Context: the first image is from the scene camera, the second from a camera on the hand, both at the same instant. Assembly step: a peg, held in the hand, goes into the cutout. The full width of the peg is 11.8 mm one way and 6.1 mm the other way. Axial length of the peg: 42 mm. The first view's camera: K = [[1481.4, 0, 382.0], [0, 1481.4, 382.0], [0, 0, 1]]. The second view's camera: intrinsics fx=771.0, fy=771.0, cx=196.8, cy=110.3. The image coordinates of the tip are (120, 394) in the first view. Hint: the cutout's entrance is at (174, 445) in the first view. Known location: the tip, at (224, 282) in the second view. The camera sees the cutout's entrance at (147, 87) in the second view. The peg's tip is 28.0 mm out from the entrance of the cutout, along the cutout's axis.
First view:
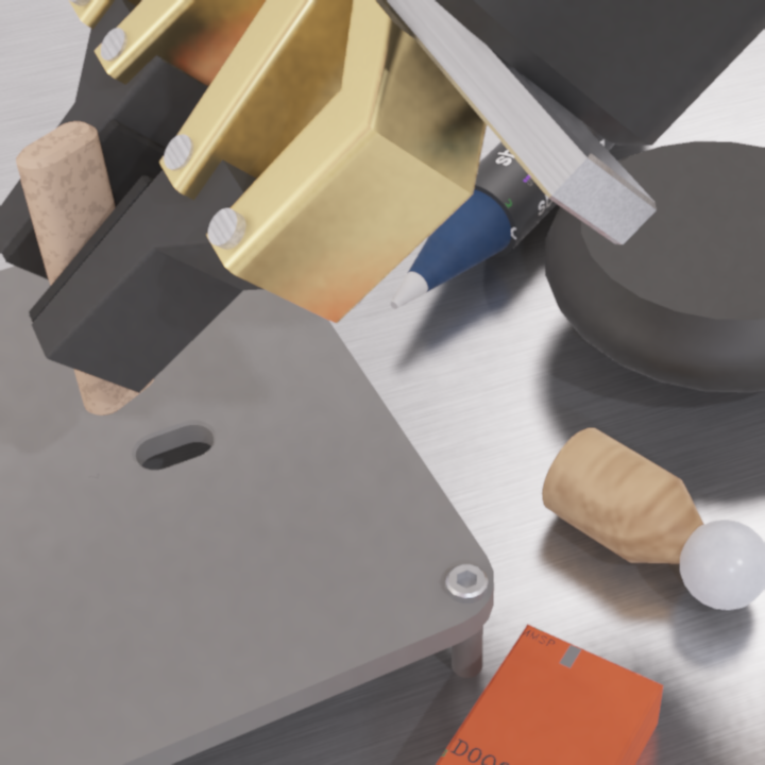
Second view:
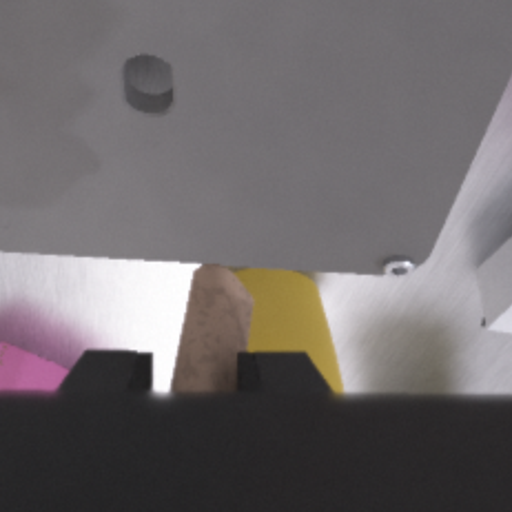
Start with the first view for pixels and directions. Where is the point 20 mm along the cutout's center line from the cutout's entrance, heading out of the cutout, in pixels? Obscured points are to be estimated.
(156, 358)

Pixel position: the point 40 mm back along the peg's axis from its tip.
(59, 154)

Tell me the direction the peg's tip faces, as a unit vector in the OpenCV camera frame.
[0.09, 0.77, 0.63]

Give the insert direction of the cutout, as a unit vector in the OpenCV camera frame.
[0.04, 0.71, 0.70]

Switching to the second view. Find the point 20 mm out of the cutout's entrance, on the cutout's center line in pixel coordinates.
(132, 193)

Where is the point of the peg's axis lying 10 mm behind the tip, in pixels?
(213, 350)

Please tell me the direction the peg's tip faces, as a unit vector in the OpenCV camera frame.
[0.17, -0.74, 0.65]

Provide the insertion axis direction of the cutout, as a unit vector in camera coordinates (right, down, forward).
[0.07, -0.75, 0.66]

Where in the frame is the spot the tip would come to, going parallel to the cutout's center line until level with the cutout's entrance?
(232, 128)

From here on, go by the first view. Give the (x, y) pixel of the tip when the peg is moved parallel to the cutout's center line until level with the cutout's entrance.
(150, 518)

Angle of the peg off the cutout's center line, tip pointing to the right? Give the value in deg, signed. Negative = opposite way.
1

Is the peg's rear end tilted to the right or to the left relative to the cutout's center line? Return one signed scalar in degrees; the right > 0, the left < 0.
-1

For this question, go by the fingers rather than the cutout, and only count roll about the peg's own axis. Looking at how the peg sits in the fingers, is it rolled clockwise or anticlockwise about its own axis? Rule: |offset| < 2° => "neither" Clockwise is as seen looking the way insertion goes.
Anticlockwise

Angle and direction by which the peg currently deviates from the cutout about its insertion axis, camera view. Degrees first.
27° counterclockwise

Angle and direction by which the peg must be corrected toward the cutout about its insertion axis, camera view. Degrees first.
27° clockwise

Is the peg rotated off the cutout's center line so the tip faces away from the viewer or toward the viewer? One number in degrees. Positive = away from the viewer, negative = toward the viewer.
-6

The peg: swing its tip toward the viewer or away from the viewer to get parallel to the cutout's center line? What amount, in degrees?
Away, 6°

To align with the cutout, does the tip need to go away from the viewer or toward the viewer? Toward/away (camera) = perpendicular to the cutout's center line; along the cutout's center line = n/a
Away

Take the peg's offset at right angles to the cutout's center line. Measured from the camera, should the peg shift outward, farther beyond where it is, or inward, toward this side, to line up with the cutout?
Outward

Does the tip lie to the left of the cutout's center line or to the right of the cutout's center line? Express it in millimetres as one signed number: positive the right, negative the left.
-6.3

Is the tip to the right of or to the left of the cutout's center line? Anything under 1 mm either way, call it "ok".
Left

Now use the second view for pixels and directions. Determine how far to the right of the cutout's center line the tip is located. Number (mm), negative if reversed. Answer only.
13.9
